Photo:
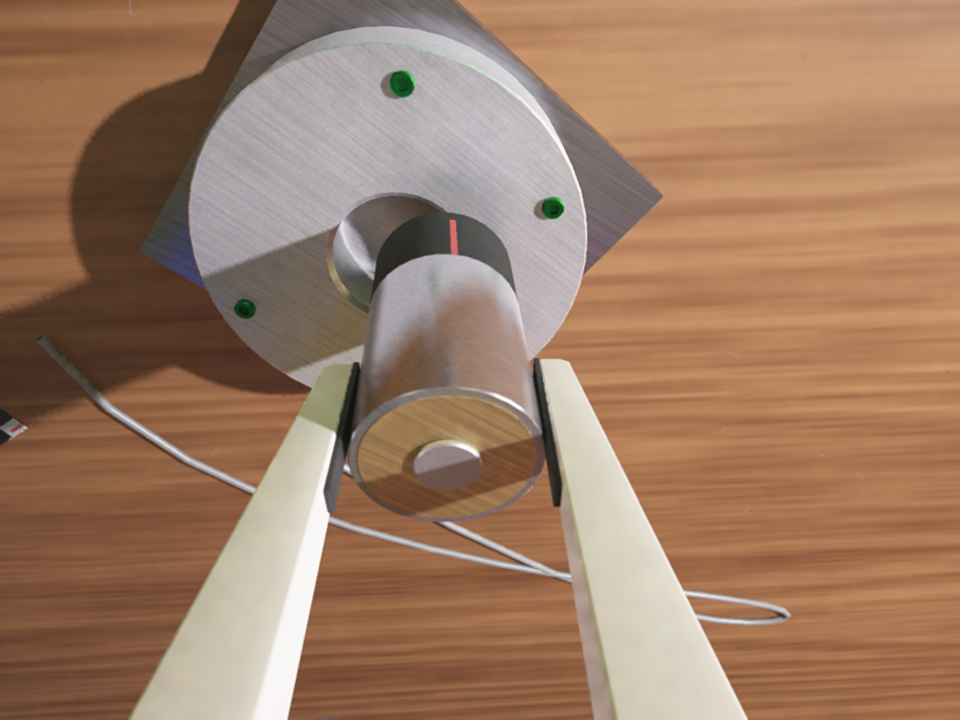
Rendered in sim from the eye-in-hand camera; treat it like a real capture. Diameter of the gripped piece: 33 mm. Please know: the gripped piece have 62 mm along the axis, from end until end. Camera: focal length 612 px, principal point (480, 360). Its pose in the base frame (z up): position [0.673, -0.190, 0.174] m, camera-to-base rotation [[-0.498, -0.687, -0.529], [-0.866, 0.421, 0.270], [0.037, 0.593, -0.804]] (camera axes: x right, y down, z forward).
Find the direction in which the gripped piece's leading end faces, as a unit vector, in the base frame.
[0.04, 0.00, -1.00]
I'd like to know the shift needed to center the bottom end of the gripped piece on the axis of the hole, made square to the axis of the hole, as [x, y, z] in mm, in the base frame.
[4.5, 10.9, 0.0]
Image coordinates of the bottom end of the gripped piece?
(443, 274)
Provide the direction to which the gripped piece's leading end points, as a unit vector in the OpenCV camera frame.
[-0.06, -0.62, 0.78]
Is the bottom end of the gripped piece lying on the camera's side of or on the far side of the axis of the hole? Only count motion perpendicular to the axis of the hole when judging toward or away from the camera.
camera's side
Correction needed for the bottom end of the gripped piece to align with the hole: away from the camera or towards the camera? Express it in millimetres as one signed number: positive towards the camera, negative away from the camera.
-3.0
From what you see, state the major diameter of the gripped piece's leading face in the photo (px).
135
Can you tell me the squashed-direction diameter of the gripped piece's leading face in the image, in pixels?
117
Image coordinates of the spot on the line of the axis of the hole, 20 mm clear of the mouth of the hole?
(393, 301)
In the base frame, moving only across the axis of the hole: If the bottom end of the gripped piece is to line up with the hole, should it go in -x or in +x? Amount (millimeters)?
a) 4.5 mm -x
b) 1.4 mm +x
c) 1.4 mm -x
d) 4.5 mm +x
d
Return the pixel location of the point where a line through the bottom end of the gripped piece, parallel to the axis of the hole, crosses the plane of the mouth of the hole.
(444, 255)
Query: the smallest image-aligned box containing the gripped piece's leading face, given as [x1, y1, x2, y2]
[376, 211, 510, 328]
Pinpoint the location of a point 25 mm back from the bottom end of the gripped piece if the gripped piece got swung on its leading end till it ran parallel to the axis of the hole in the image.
(442, 331)
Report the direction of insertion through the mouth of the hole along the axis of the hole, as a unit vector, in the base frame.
[0.00, 0.00, -1.00]
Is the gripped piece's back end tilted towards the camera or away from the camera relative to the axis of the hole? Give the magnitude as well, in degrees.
2° away
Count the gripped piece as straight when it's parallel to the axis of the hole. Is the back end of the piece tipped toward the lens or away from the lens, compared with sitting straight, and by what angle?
Away from the lens, 2°
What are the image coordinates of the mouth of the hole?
(399, 261)
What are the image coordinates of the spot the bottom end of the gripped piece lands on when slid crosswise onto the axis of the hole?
(396, 280)
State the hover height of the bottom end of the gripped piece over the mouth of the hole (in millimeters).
10.0
